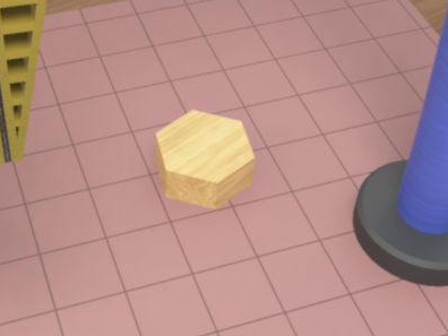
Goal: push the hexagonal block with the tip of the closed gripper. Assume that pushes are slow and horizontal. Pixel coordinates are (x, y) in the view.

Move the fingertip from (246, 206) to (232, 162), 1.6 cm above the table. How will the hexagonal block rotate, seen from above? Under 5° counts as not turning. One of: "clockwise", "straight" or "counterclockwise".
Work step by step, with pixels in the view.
In the view, it goes mostly up.
The center of mass is at (203, 158).
The push's line passes right of the center of mass.
Pushing up, right of the center of mass, turns it counterclockwise.
Answer: counterclockwise
